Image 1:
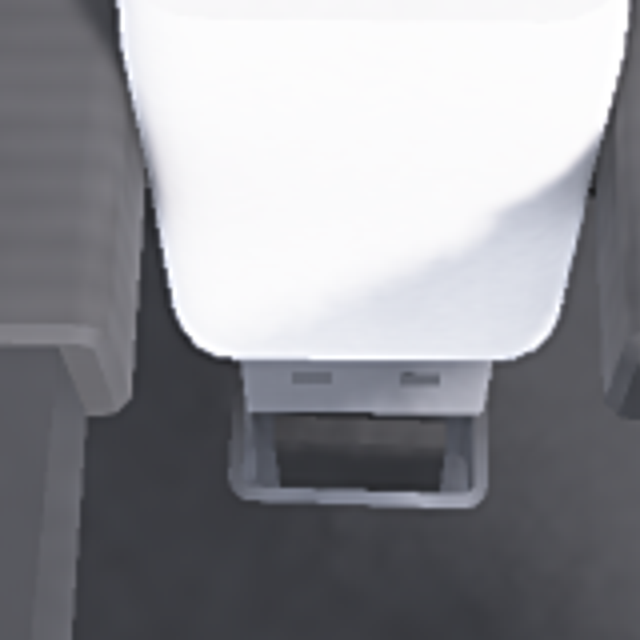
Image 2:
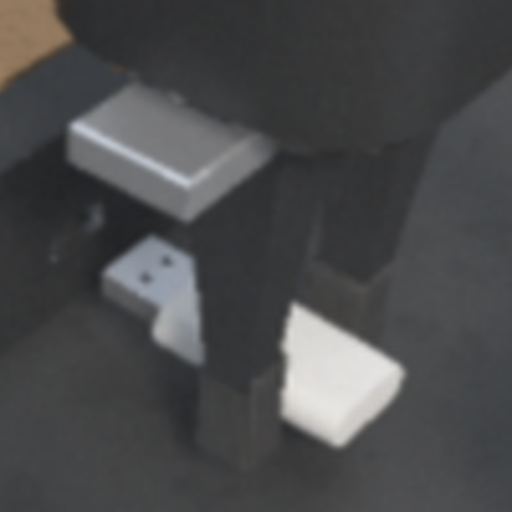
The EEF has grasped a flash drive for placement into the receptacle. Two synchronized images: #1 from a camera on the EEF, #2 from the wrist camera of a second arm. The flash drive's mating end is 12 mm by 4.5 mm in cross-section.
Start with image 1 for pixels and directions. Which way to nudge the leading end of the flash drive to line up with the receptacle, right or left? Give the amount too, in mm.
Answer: 0 mm

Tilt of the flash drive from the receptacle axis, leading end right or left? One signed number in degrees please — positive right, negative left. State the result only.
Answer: -0.2

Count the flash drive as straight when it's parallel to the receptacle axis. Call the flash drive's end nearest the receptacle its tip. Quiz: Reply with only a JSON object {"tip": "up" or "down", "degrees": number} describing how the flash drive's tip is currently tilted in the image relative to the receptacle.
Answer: {"tip": "down", "degrees": 2.3}

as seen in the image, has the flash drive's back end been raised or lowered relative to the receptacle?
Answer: it's been raised.

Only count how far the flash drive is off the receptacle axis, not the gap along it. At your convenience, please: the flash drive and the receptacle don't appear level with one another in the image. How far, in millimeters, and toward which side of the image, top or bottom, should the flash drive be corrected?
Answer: Toward the bottom, 1 mm

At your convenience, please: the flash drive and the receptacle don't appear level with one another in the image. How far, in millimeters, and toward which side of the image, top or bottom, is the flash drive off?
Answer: Toward the top, 1 mm
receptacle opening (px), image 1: [359, 443]
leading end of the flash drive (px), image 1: [365, 371]
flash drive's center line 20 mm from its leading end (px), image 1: [368, 221]
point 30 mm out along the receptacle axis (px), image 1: [359, 265]
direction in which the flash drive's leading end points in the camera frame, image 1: [-0.02, 0.52, 0.85]
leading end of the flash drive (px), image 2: [126, 263]
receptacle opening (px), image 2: [77, 230]
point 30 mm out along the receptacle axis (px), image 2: [231, 313]
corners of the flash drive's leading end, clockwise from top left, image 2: [102, 271], [151, 234], [148, 256], [100, 293]
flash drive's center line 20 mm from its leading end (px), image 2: [229, 324]
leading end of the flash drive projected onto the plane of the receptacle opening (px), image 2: [76, 236]
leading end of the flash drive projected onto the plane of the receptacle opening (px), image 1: [365, 422]
